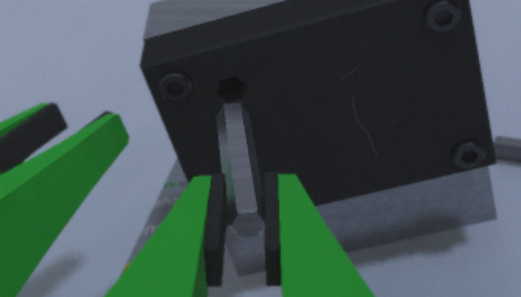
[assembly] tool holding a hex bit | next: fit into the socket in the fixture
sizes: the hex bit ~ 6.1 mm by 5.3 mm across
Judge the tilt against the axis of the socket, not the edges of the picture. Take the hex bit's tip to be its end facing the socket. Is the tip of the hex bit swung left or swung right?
It's swung left.
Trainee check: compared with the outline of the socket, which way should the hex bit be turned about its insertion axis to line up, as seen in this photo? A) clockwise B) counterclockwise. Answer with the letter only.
B
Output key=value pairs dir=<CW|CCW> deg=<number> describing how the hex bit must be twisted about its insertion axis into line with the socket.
dir=CCW deg=14
